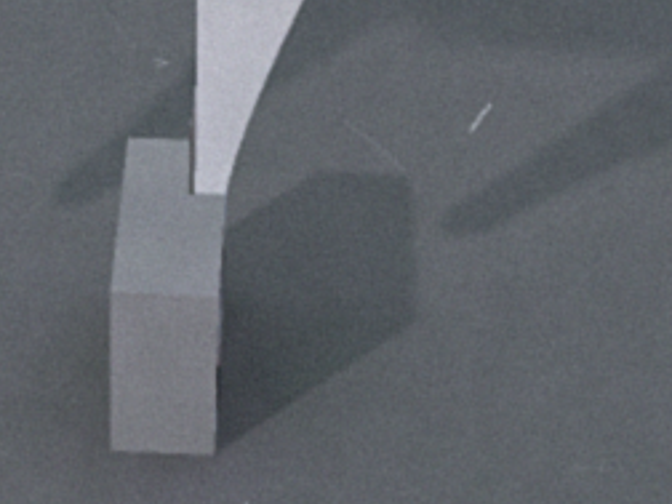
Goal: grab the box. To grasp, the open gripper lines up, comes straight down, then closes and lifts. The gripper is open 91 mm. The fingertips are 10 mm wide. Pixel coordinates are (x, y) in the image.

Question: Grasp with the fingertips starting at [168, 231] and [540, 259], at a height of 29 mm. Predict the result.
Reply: A finger hits the box on the way in.
